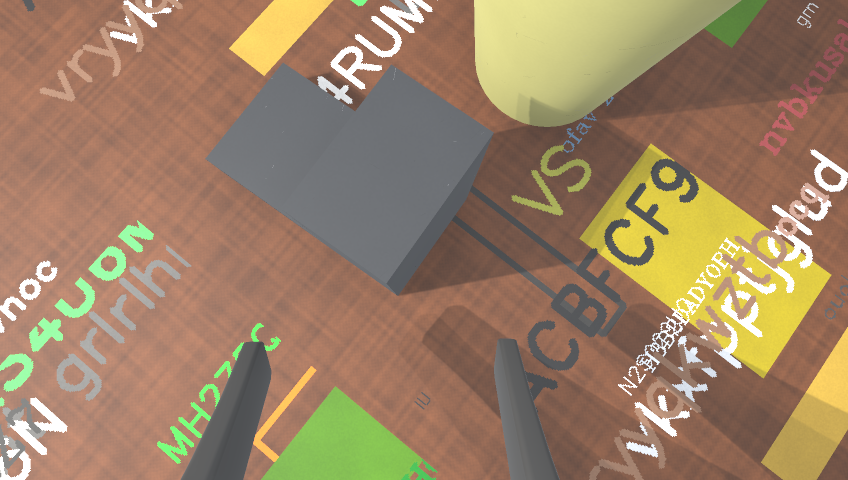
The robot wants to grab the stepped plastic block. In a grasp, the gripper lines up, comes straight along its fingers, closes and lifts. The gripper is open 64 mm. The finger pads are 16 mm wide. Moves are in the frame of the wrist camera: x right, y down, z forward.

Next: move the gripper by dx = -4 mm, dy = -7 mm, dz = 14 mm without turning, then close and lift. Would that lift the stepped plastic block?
No.
